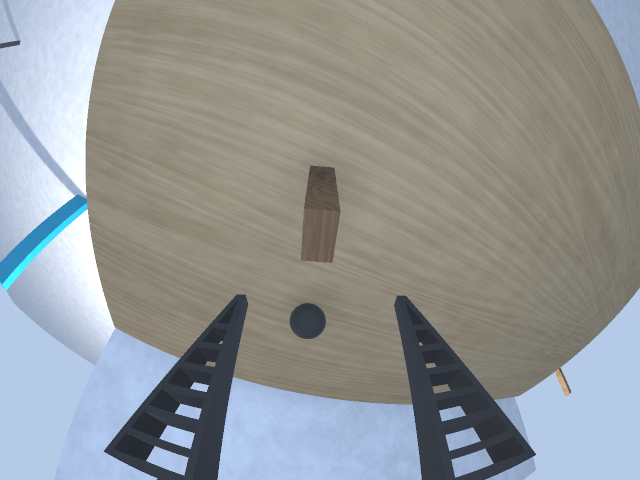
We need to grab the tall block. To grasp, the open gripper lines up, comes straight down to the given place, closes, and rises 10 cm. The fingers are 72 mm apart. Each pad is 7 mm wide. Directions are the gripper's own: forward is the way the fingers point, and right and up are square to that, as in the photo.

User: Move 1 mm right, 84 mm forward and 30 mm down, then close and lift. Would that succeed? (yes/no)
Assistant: no
